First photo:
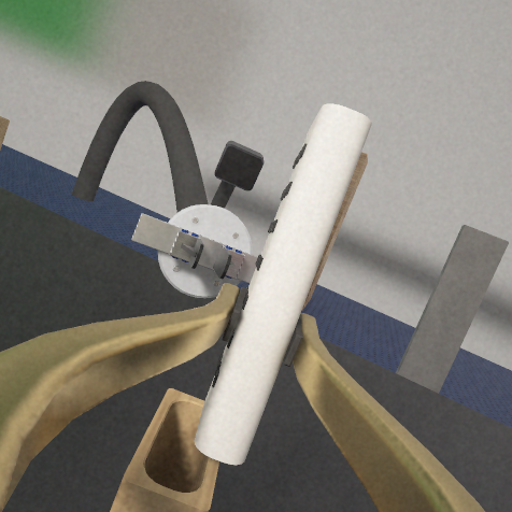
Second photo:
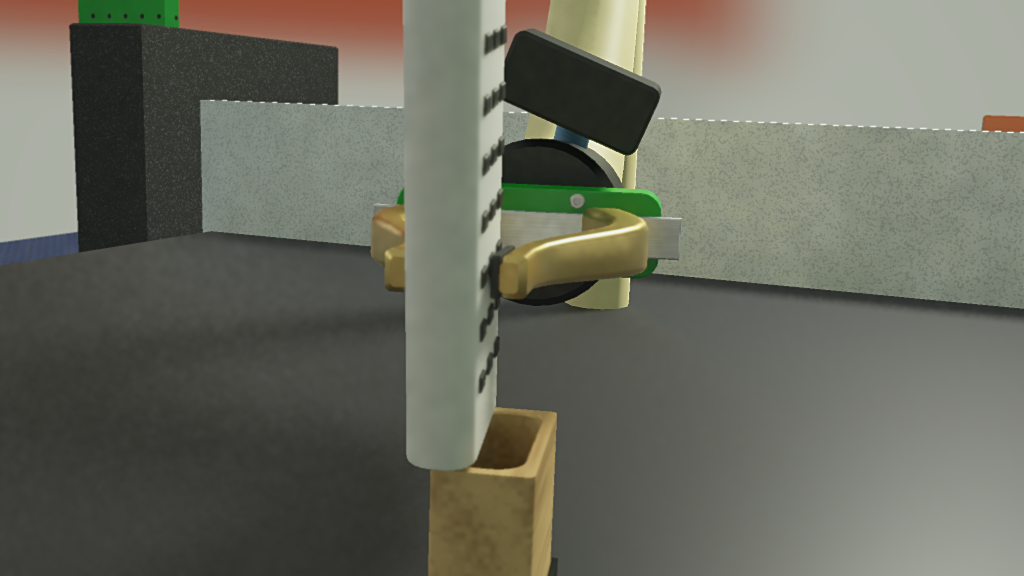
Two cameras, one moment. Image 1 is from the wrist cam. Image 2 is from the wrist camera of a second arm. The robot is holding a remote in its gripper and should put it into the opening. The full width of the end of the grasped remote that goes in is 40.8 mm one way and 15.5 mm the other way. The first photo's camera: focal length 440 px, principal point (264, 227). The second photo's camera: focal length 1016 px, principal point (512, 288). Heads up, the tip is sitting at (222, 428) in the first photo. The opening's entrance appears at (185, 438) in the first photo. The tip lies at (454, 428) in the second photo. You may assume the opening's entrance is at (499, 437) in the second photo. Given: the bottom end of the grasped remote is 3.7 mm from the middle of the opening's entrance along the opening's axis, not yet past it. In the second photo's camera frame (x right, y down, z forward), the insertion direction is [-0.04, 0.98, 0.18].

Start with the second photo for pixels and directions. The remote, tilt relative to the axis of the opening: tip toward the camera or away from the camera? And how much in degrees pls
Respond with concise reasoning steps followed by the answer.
If it were straight, the remote would be seen about 72° from end-on
It's seen about 64° from end-on
Its top leans 72 - 64 = 8° toward the camera, so its tip points away from the camera
=> Away, 8°
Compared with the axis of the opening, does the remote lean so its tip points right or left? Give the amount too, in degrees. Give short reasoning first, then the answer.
Tip at (454, 428)
50 mm back along its center line: (455, 221)
If it were straight, that would be at (459, 215)
The difference has a component of 2.9 px left
At about 4.51 px/mm, that's 2.9 / 4.51 = 0.6 mm
Its top leans asin(0.6 / 50) = 1° that way, so its tip points right
=> Right, 1°
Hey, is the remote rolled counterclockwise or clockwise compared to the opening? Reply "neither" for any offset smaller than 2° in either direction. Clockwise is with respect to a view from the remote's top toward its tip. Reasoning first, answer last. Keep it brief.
Across its tip, its midline runs from (421, 425) to (486, 430)
Matched to the opening, that would run from (421, 425) to (486, 431)
So it's rolled about 1° counterclockwise
=> neither
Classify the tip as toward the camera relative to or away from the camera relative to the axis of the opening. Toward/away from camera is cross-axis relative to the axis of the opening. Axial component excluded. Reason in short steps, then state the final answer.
The second photo: tip at (454, 428), opening at (499, 437)
The first photo: tip at (222, 428), opening at (185, 438)
Let g be the gap along the axis, d the offset away from the second photo's camera, and s the offset to the right in the second photo
s ≈ -10.7 mm
In the second photo it looks 2.0 mm out along the axis: 0.95 g + 0.32 d + 0.01 s = 2.0
In the first photo it looks 6.7 mm out along the axis: 0.83 g - 0.54 d - 0.11 s = 6.7
Solving: g = 3.7 mm, d = -4.5 mm
=> Toward
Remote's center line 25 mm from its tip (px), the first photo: (251, 353)
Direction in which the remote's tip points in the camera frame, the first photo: [-0.36, 0.93, -0.03]
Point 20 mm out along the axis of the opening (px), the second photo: (502, 356)
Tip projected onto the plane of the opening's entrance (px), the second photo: (453, 443)
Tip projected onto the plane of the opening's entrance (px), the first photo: (218, 438)
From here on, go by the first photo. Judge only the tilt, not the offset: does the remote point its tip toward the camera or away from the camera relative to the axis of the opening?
Toward
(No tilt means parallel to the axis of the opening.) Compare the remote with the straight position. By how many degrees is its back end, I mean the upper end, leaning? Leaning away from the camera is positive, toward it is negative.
+8°
